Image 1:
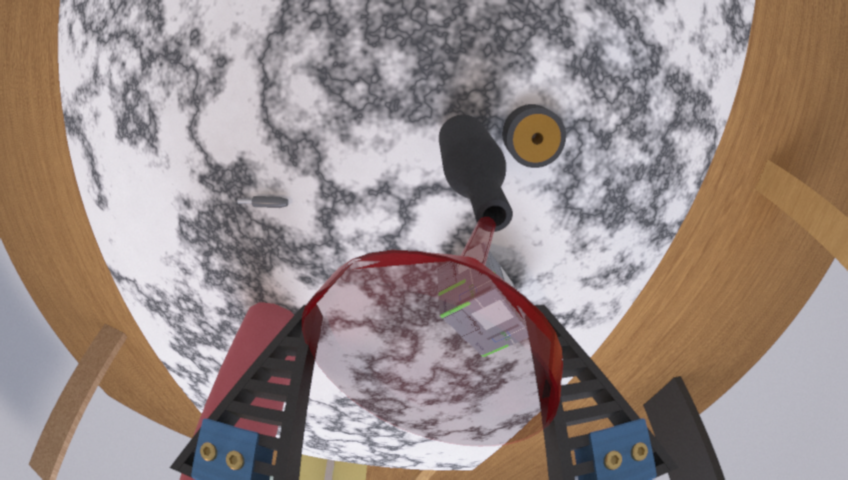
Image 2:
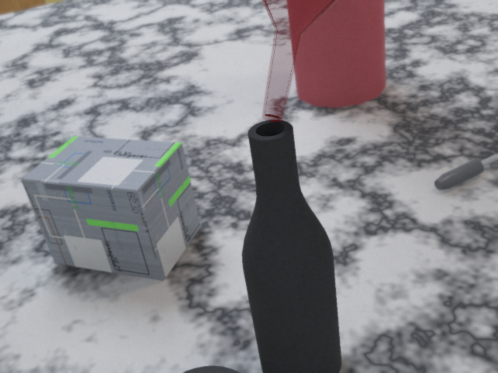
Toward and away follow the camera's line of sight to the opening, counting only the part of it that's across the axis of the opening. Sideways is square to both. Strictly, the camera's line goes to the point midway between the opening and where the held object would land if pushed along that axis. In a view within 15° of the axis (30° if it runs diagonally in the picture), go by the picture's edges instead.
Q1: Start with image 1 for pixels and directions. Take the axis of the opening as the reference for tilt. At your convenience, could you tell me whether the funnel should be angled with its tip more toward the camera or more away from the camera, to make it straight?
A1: Toward
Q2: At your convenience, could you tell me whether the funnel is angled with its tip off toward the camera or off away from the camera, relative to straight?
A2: Away
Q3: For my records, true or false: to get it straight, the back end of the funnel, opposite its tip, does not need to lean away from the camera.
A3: False
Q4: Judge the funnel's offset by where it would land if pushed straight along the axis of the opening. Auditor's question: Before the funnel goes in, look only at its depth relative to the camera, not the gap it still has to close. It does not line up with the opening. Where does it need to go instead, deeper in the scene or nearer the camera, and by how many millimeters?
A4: Nearer the camera, 2 mm
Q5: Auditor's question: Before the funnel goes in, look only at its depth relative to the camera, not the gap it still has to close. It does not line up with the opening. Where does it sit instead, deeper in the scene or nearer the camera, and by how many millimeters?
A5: Deeper in the scene, 2 mm
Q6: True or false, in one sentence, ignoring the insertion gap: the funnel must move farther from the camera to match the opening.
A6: False, it must not move farther from the camera.
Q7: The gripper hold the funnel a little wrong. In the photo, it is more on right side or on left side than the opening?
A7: Left side
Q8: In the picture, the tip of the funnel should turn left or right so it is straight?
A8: left
